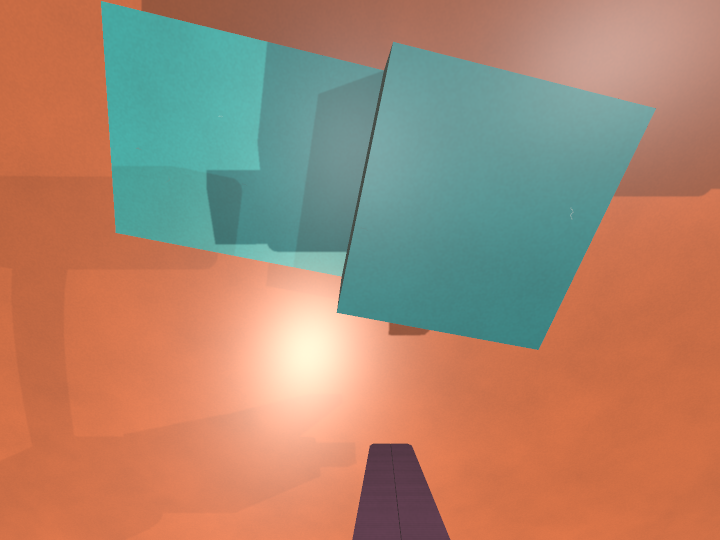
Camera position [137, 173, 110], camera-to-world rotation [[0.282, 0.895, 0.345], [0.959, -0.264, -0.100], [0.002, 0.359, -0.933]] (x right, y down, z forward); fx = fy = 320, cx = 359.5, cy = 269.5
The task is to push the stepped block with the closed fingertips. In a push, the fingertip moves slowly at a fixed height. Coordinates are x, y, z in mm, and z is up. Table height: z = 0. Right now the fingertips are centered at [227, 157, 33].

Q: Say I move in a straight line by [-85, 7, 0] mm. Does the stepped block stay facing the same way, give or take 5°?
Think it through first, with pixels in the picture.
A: The push goes from [390, 447] to [326, 183].
In the picture, it goes mostly up.
The center of mass is at [376, 187]. Projected to the push's height, it's at [380, 196].
The push's line passes left of the center of mass.
Pushing up, left of the center of mass, turns it clockwise.
Answer: No.

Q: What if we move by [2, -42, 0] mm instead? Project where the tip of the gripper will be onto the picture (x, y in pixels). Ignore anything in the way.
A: [271, 478]

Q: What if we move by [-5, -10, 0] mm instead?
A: [357, 441]

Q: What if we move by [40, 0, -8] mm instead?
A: [413, 499]

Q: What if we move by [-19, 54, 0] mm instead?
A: [556, 361]

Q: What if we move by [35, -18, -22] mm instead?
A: [366, 467]
